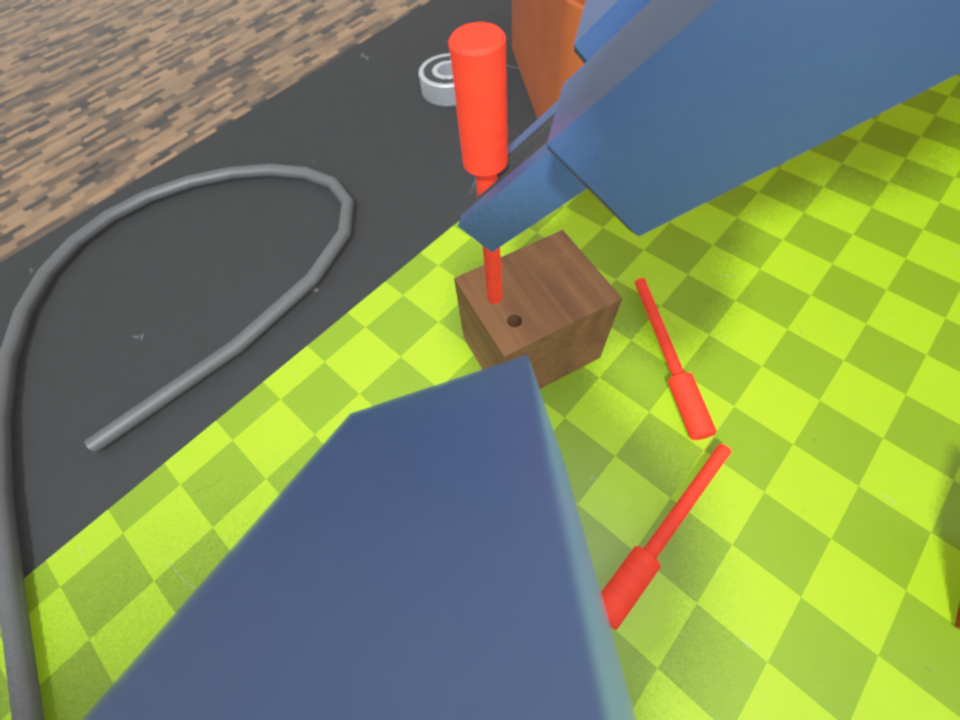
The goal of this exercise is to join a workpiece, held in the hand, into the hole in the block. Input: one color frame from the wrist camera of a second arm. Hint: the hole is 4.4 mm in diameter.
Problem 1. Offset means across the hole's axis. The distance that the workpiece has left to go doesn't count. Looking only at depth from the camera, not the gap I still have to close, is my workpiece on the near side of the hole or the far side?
It's on the far side.
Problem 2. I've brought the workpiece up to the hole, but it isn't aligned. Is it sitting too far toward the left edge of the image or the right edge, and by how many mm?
The left edge, 5 mm
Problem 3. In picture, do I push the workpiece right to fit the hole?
Yes
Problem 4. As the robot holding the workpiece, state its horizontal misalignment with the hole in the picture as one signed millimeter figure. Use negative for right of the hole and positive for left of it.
+5 mm
